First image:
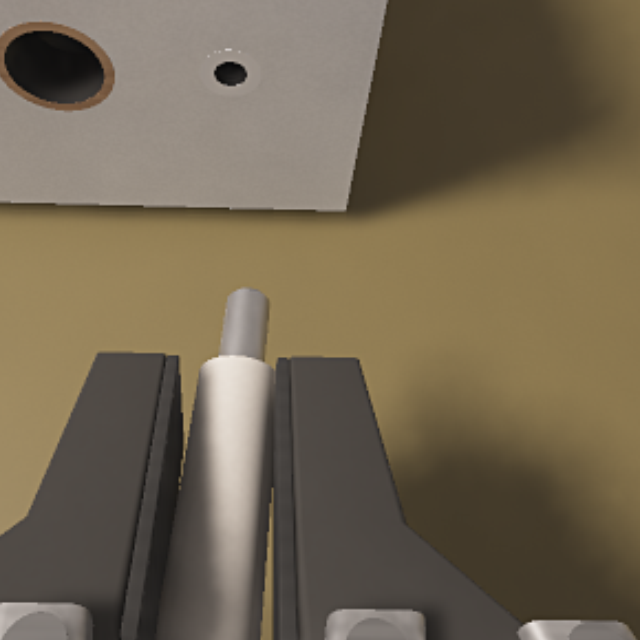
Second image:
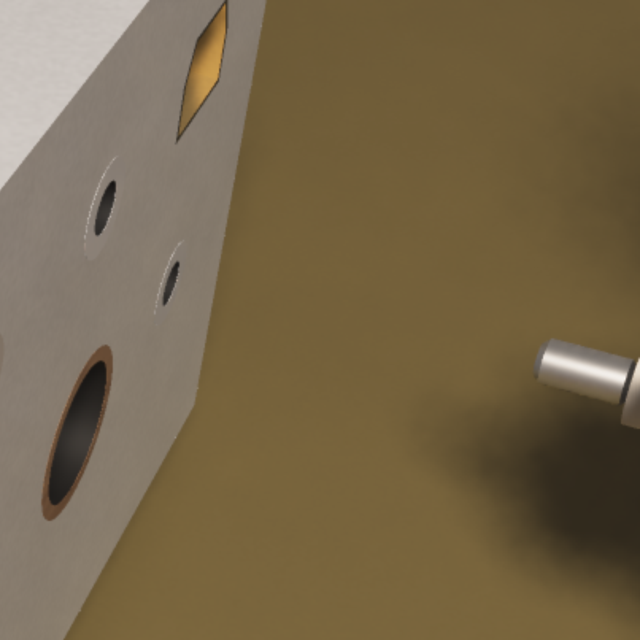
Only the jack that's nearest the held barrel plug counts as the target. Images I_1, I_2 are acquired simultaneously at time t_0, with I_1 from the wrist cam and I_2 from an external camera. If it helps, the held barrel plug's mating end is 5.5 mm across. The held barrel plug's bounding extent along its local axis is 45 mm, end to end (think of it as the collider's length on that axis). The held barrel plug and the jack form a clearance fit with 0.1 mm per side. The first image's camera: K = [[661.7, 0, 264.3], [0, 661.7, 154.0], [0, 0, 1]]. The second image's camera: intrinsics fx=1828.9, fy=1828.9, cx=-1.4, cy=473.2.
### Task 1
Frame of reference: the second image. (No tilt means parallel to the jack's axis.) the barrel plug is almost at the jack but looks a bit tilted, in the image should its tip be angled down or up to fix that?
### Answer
its tip should be angled up.
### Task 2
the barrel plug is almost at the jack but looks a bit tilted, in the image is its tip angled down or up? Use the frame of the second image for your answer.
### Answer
its tip is angled down.
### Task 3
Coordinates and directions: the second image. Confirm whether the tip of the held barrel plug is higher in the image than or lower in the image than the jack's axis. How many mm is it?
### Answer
4.3 mm higher
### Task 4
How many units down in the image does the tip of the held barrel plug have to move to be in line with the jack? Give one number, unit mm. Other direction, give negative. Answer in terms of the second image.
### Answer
+4.3
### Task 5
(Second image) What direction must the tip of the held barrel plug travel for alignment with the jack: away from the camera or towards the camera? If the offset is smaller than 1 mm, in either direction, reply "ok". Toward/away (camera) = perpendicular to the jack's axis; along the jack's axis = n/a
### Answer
towards
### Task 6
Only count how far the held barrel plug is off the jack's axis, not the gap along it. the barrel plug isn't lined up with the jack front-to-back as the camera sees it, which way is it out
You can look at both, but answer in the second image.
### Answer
back, away from the camera
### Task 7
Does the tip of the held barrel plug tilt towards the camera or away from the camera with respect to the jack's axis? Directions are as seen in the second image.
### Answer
away
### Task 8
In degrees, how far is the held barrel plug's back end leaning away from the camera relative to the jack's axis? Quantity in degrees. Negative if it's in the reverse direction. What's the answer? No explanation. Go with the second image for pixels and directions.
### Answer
-7
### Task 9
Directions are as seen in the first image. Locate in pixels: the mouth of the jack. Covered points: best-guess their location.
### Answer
(230, 74)
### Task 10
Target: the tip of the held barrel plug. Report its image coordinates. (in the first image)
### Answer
(249, 296)
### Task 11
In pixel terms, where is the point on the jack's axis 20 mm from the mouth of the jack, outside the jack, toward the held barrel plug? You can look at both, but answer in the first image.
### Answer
(224, 162)
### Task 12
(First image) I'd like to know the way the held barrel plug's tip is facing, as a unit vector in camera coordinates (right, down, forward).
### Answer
[0.09, -0.68, 0.72]
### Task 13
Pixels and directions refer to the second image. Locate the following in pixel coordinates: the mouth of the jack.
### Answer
(170, 283)
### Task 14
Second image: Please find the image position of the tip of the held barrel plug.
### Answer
(538, 359)
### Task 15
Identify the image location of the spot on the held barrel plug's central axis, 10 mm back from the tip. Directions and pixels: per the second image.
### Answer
(624, 382)
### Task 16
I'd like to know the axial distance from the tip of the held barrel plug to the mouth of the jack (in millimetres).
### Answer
43.8
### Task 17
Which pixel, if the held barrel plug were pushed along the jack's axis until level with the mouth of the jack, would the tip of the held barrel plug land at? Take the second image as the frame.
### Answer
(185, 251)
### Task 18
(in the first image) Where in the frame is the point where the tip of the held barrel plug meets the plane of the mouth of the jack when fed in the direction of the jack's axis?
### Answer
(256, 66)
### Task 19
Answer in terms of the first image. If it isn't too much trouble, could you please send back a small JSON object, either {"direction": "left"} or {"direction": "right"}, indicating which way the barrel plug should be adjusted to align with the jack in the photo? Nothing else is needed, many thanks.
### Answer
{"direction": "left"}
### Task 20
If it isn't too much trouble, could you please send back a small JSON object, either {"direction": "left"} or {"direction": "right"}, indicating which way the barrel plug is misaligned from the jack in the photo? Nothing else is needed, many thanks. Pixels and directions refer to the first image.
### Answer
{"direction": "right"}
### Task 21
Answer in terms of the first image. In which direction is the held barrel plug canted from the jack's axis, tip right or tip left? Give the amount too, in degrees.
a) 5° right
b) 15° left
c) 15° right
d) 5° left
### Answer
a
